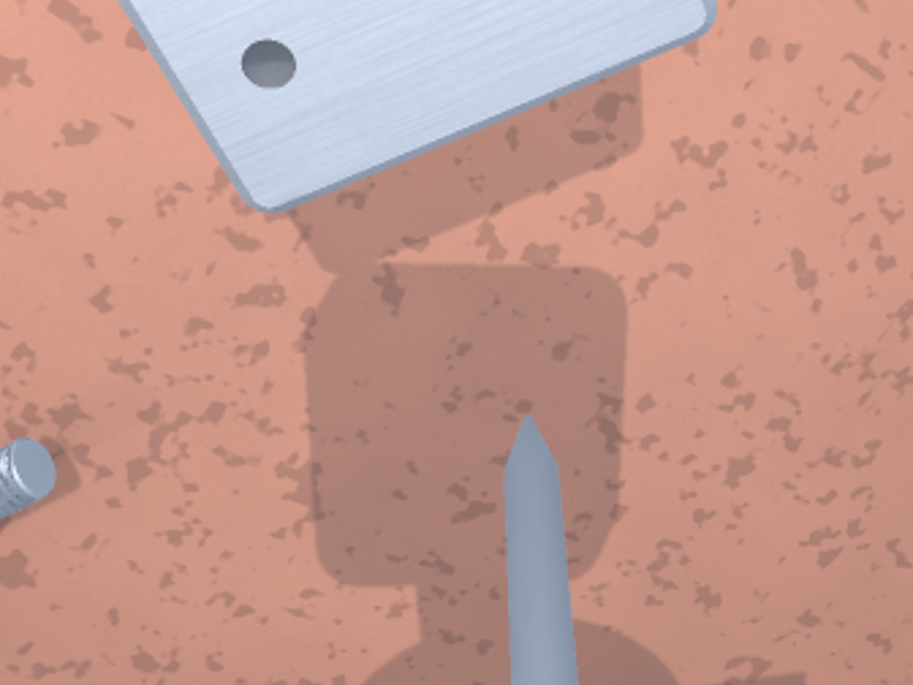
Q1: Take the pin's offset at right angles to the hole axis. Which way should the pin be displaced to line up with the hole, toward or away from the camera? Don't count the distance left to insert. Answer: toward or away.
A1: toward

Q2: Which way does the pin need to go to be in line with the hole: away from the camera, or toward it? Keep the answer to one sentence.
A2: It needs to go toward the camera.

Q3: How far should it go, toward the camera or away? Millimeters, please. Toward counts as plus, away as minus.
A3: +19.0 mm

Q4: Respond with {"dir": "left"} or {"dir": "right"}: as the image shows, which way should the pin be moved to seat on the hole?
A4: {"dir": "left"}

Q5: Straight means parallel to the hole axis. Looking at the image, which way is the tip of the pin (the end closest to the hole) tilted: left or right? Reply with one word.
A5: right

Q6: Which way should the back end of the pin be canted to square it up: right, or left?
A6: It should be canted right.

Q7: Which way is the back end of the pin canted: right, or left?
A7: It's canted left.
